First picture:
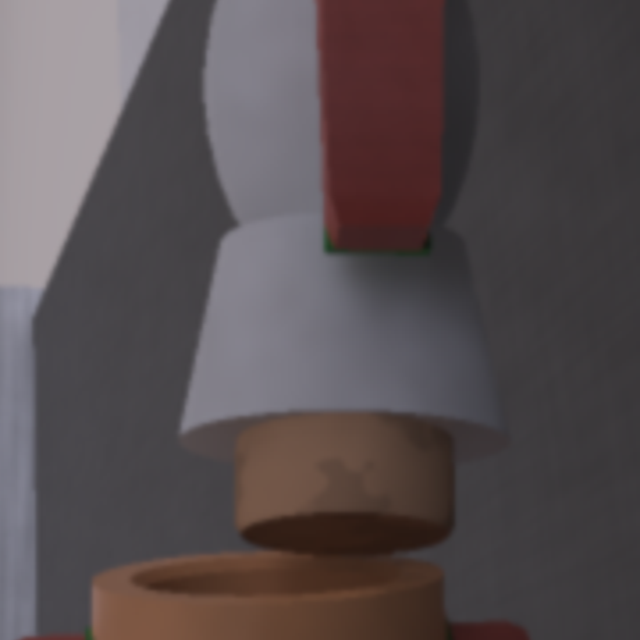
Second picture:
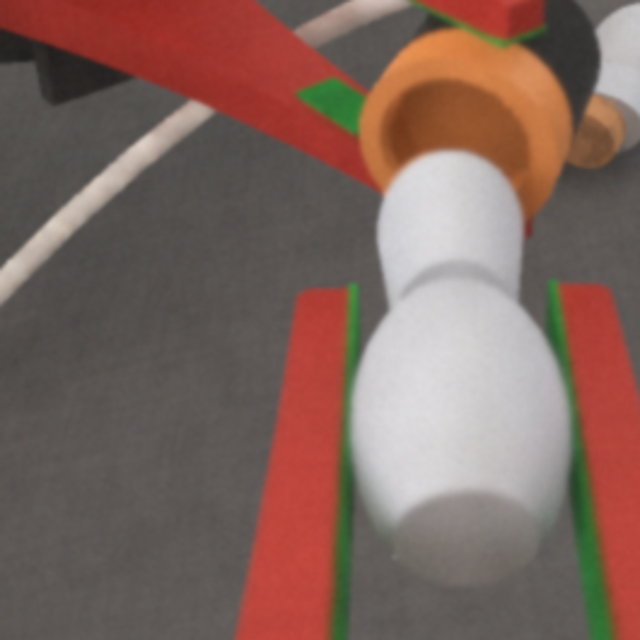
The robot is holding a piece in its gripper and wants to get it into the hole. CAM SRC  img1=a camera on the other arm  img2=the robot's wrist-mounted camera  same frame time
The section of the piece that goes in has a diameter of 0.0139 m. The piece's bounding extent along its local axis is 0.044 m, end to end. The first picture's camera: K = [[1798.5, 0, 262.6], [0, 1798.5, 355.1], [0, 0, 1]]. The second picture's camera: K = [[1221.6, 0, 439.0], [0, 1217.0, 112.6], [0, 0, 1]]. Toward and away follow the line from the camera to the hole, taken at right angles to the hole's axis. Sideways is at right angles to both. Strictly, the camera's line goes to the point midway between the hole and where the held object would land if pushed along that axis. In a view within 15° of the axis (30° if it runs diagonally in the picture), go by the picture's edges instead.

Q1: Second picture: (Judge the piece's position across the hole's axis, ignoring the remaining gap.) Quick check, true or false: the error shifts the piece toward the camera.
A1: False
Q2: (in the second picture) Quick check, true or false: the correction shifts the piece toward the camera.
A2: True
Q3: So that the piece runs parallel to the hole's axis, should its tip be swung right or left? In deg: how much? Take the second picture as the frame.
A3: right, 19°
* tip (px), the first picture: (345, 535)
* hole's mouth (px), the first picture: (267, 574)
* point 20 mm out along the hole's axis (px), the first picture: (259, 255)
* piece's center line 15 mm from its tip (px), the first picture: (343, 309)
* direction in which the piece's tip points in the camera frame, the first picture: [-0.01, 0.95, -0.31]
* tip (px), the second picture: (448, 199)
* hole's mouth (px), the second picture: (456, 150)
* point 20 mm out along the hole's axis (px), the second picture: (393, 259)
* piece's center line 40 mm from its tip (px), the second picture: (464, 502)
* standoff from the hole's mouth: 2 mm
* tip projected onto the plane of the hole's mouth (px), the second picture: (454, 188)
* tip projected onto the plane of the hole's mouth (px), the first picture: (345, 572)
